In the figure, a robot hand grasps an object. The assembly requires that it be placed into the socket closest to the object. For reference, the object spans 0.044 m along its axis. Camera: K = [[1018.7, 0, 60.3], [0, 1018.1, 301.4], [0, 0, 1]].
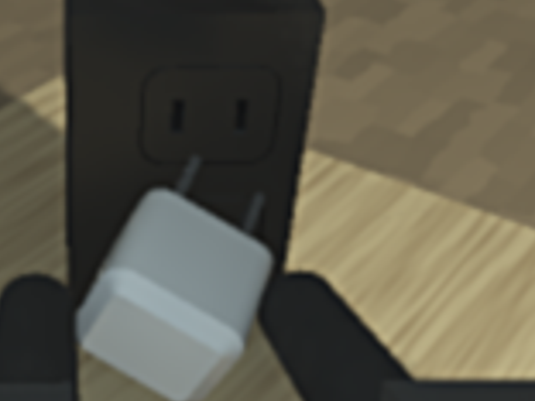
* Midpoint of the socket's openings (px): [209, 116]
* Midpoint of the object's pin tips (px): [221, 186]
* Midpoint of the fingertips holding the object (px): [165, 308]
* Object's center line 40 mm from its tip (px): [157, 331]
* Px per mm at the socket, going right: 5.1
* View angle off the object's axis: 35 deg
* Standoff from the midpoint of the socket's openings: 29.2 mm
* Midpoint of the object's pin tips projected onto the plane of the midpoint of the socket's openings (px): [203, 107]
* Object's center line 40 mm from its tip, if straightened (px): [255, 334]

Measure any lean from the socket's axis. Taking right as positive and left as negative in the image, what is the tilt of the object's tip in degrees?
20°

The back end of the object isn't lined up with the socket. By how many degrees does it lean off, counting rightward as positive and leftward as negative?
-20°

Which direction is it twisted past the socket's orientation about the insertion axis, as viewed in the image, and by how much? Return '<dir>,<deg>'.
clockwise,24

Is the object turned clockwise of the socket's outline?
Yes.

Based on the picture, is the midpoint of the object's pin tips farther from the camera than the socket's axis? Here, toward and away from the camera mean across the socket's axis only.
No

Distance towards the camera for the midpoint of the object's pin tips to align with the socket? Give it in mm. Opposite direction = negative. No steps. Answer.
-2.4

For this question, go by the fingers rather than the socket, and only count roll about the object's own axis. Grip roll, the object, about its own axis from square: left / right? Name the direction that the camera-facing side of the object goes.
Right
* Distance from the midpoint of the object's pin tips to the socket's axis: 2.5 mm
